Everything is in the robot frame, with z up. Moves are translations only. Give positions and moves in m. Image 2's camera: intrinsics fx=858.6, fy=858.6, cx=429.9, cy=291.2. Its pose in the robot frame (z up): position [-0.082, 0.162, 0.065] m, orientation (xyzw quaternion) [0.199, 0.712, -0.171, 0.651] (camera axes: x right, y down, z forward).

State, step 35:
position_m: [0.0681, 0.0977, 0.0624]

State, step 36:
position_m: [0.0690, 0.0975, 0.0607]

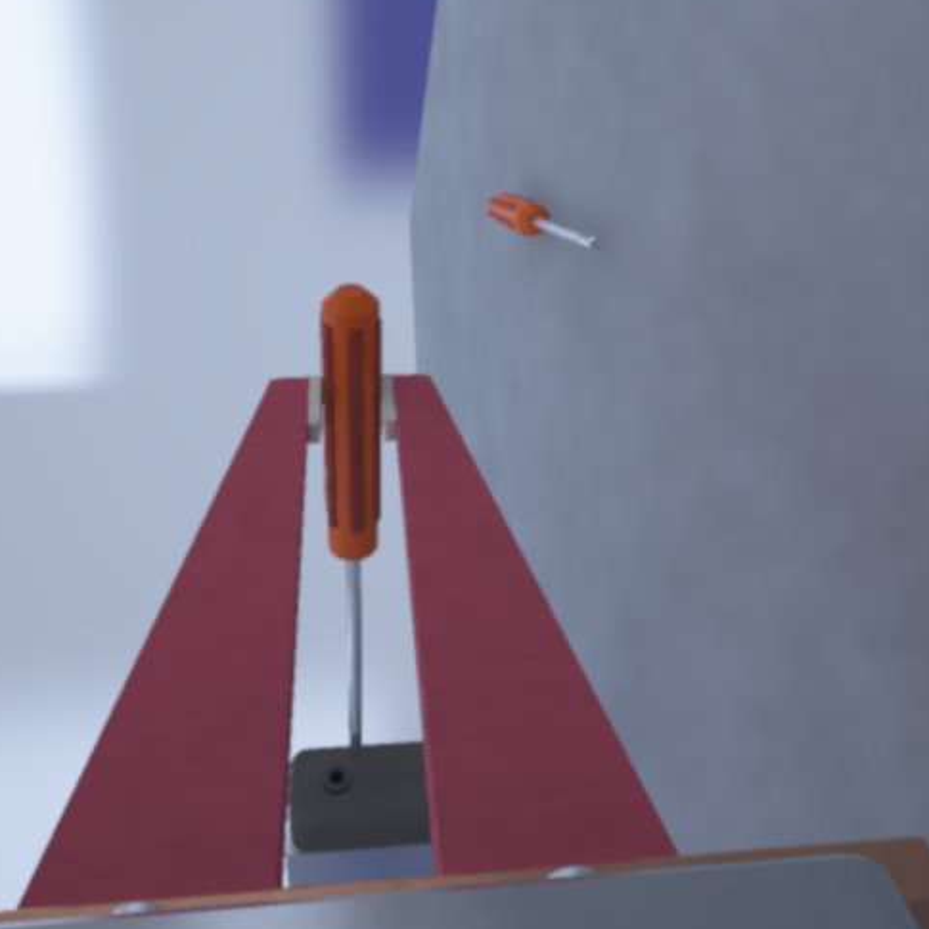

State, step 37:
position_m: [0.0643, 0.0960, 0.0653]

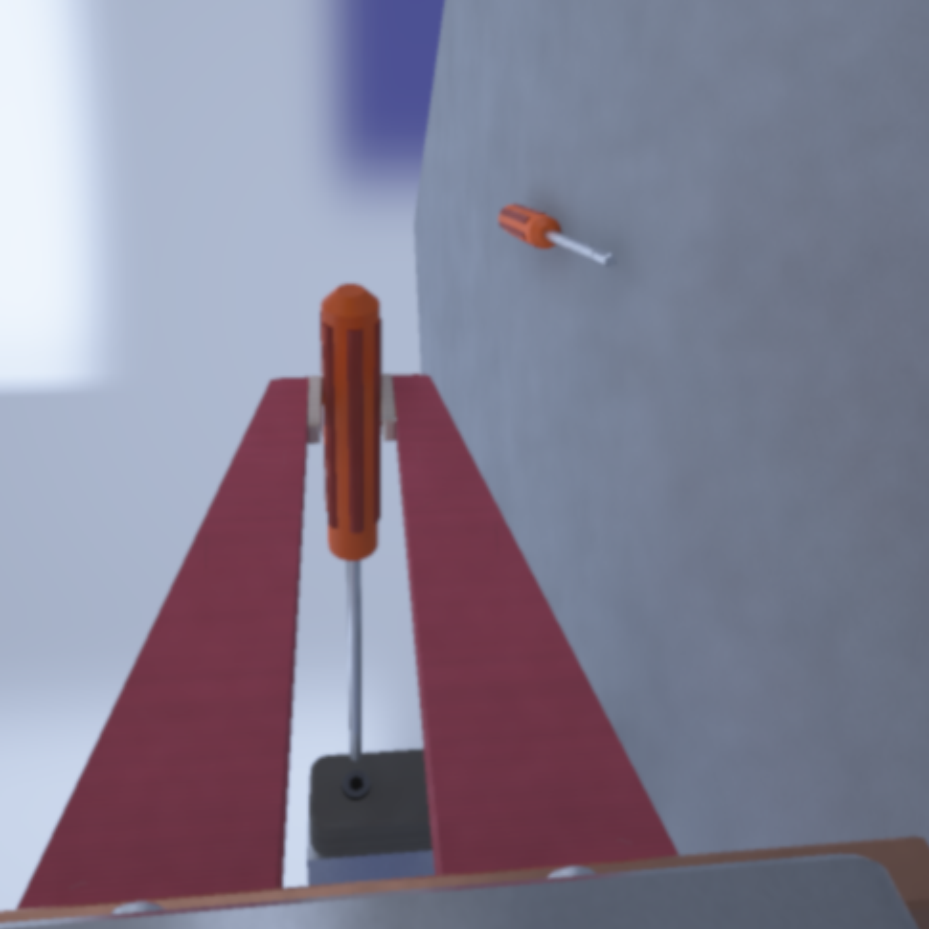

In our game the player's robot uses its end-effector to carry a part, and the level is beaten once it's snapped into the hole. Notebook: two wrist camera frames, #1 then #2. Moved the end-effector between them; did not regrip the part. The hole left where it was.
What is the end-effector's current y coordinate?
0.0960 m

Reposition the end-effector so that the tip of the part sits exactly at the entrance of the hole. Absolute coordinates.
[0.0731, 0.1015, 0.0653]
